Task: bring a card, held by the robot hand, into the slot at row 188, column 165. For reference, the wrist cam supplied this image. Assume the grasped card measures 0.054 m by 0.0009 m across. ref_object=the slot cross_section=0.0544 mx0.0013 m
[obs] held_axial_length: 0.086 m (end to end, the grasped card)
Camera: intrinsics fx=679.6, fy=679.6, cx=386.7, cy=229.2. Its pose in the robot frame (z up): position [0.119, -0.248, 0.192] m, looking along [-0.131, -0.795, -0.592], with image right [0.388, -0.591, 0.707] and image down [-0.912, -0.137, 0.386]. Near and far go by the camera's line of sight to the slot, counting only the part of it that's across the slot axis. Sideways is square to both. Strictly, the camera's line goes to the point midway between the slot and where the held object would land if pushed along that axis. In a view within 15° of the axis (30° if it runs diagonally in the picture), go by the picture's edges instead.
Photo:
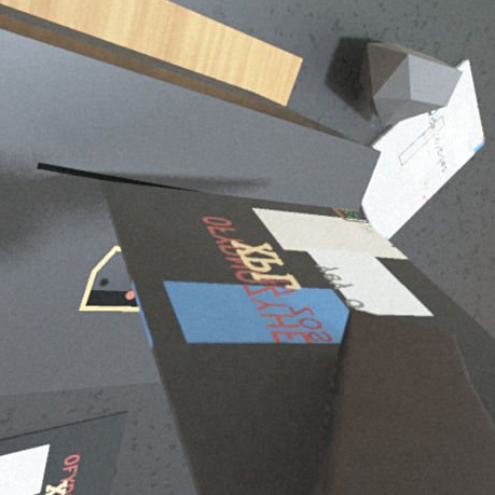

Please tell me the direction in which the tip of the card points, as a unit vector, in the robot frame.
[0.08, -0.32, -0.94]
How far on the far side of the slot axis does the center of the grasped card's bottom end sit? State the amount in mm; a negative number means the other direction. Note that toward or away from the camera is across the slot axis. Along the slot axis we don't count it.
4.9
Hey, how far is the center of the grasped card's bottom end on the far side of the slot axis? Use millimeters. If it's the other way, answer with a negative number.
4.9
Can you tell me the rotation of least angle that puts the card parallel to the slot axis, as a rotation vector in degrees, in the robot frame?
[19, 5, 0]
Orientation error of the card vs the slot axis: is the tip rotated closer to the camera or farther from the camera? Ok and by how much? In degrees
farther, 16.7°
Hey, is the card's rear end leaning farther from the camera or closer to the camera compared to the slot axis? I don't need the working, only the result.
closer
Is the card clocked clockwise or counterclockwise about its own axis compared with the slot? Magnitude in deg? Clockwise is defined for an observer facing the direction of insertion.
counterclockwise, 9.3°
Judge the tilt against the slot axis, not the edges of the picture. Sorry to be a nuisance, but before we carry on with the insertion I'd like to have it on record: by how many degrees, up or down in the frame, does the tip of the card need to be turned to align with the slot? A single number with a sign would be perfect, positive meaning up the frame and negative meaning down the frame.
-9.9°
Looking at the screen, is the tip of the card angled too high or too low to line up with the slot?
Too high
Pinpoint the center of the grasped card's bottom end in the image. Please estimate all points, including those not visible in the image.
(239, 198)
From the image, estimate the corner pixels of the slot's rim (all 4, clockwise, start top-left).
(43, 163), (259, 202), (257, 207), (41, 169)
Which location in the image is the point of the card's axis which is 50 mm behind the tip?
(331, 319)
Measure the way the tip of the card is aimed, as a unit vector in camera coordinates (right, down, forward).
[-0.45, -0.40, 0.80]
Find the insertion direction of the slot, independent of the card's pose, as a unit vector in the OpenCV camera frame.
[-0.71, -0.39, 0.59]
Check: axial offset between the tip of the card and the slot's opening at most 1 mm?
no
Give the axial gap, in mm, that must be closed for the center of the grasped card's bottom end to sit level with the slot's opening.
15.5 mm
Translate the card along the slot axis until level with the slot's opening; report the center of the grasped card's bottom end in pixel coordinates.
(198, 173)
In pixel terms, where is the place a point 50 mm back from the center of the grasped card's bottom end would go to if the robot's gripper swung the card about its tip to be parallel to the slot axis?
(416, 308)
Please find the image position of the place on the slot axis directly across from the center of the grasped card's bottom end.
(205, 215)
